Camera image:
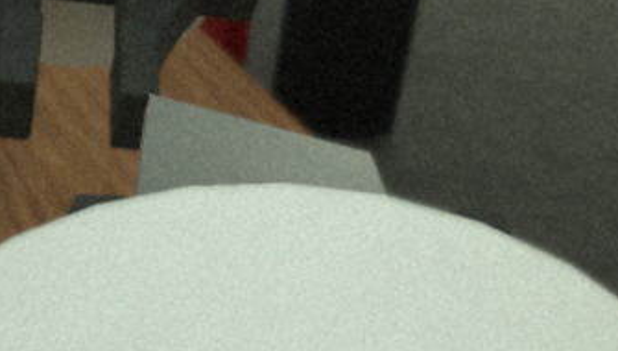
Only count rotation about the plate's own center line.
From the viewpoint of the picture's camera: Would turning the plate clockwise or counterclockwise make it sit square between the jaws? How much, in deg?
16° counterclockwise
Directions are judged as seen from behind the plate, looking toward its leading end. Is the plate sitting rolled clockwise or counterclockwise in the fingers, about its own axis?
Clockwise
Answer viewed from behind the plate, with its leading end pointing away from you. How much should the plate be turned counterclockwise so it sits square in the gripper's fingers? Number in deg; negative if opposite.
16
